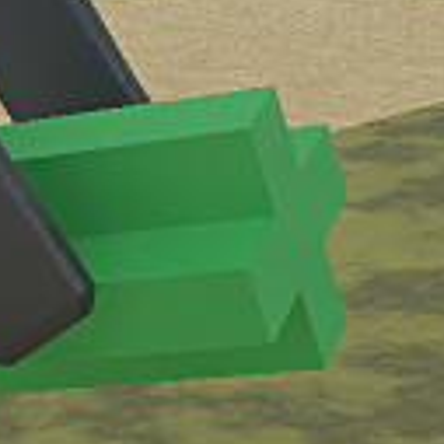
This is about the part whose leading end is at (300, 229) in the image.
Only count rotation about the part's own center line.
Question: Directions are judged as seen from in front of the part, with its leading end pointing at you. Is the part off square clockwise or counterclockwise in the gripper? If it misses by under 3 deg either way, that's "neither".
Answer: Counterclockwise

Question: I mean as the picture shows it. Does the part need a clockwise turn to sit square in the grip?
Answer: Yes

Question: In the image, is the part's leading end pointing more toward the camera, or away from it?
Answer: Toward
